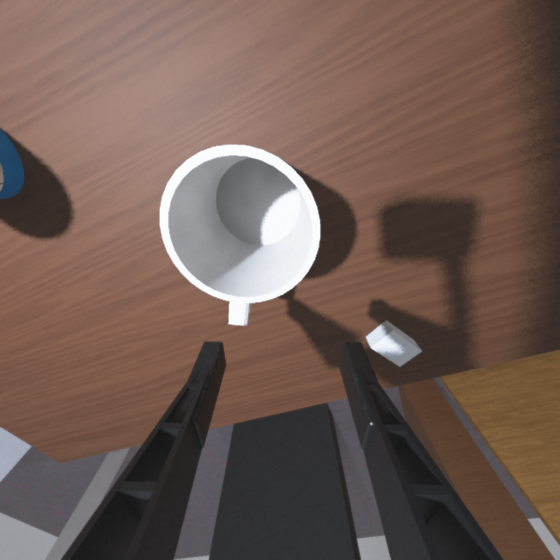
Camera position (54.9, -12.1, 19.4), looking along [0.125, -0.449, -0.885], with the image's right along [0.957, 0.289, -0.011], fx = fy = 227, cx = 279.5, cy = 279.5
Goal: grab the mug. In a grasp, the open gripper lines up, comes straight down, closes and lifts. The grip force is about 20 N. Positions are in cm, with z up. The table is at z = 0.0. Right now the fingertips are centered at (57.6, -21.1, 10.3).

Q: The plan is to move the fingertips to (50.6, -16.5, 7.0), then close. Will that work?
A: Yes
